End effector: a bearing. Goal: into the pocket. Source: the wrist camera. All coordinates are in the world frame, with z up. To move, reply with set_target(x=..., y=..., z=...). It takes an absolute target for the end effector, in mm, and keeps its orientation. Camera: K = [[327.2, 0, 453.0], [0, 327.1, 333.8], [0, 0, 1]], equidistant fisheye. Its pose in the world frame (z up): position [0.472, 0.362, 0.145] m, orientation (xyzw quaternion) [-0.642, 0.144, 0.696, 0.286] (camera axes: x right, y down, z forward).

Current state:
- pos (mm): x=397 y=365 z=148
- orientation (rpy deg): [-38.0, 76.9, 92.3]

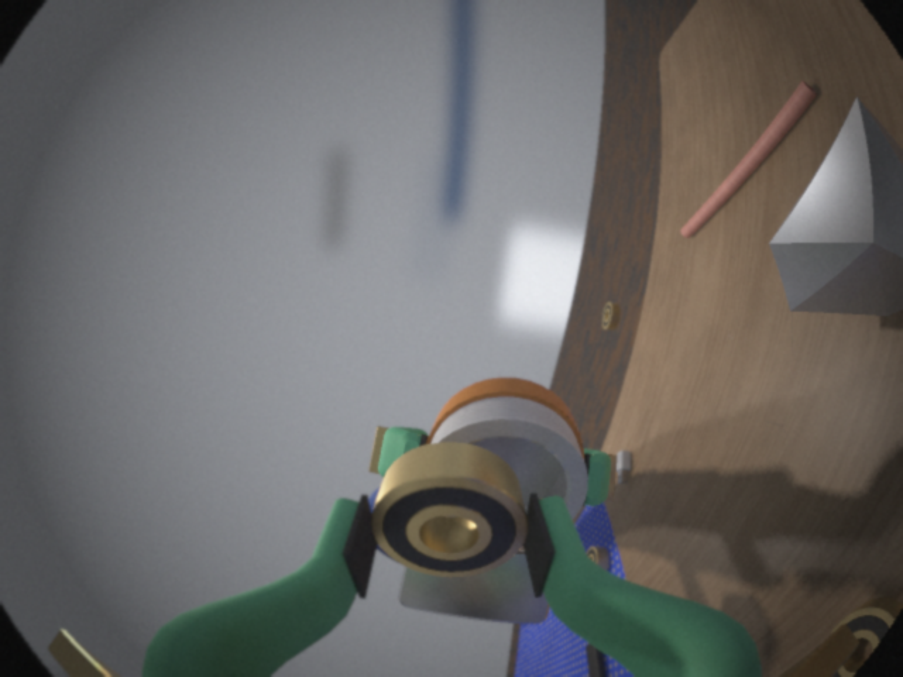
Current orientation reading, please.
[-38.0, 76.9, 92.3]

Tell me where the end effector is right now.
x=397 y=365 z=148
